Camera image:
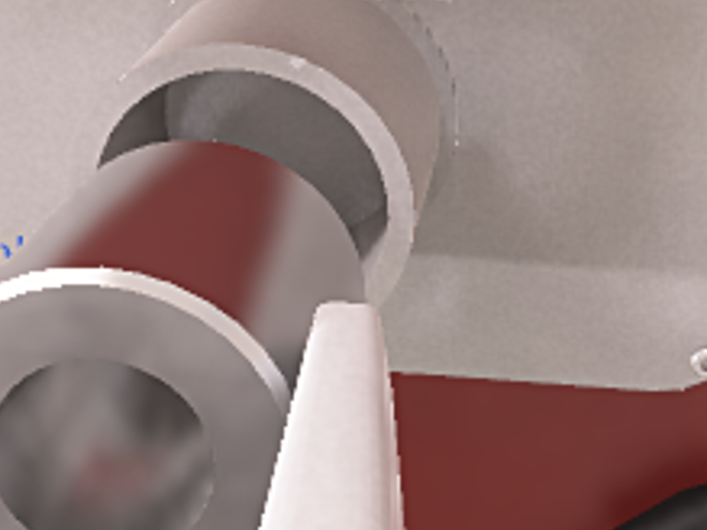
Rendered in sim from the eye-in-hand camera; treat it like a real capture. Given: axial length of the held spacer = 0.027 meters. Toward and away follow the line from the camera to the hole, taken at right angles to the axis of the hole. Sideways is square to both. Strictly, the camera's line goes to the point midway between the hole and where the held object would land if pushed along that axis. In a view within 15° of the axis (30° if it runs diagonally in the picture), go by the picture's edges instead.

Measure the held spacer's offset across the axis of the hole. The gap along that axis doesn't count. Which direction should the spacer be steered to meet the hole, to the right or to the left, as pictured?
It should be steered to the left.

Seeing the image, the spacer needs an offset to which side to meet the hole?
The left

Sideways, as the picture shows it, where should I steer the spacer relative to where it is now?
Further left

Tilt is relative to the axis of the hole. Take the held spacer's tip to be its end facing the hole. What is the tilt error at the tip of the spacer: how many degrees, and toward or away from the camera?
2° away from the camera

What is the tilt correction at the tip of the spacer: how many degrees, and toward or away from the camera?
2° toward the camera
